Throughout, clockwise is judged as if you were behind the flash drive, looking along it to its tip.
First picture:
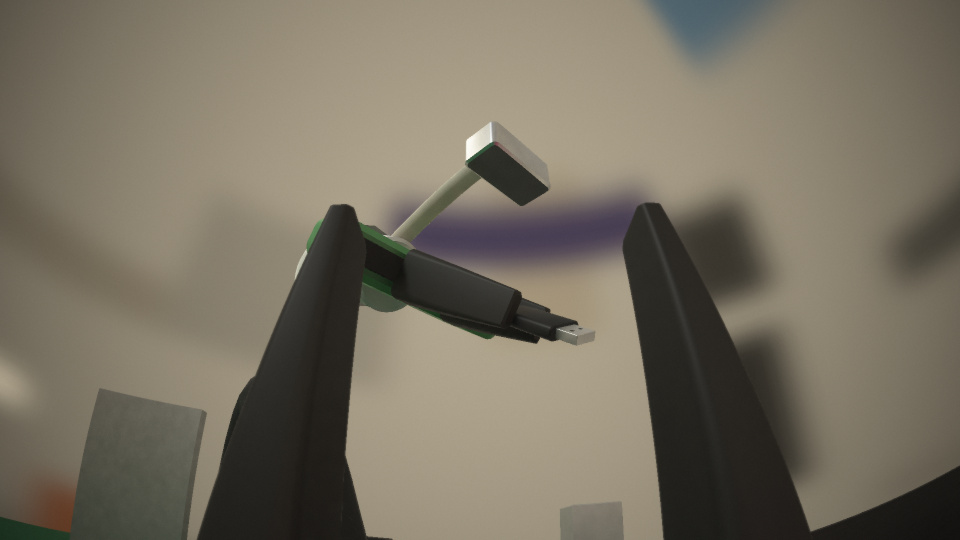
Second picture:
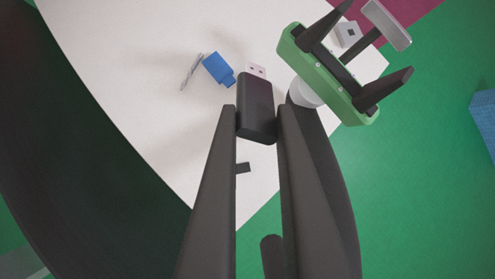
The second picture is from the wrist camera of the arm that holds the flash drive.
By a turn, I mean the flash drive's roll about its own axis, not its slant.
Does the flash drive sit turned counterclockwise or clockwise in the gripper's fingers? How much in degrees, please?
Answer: 28° clockwise
